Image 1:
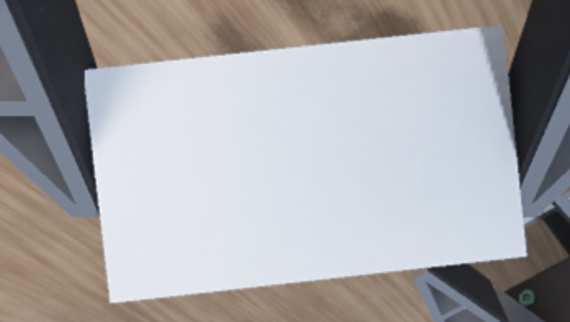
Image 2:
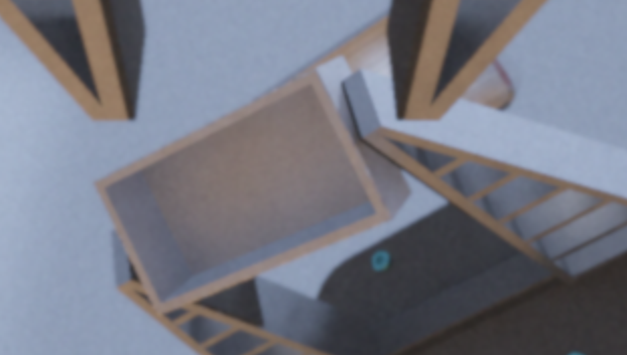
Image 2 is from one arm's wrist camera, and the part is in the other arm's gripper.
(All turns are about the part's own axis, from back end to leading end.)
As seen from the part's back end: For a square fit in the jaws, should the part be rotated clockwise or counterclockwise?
clockwise

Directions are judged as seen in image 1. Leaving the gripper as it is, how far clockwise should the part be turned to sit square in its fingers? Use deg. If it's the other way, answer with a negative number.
6.3

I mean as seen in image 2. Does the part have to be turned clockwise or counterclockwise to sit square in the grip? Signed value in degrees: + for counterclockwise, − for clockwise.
6.3

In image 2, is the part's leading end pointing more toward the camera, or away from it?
toward
